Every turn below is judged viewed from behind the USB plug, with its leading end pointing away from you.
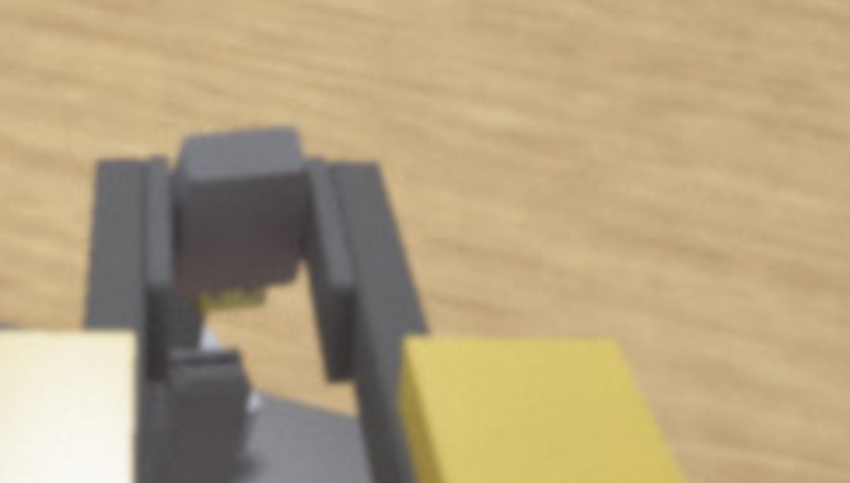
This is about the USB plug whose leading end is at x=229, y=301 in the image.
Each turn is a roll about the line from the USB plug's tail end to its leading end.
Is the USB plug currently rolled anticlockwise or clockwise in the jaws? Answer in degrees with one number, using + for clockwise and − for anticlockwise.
-7

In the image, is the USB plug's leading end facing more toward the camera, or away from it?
away
